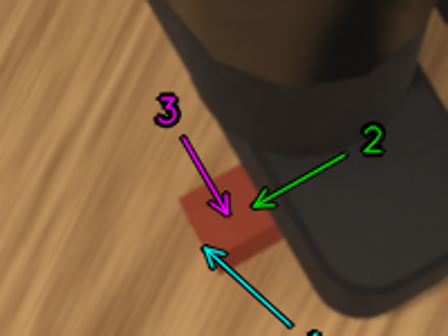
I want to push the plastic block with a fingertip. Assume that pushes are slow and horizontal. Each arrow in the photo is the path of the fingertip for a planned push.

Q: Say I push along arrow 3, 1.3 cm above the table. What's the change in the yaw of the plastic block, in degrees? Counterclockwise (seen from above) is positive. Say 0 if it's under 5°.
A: 0
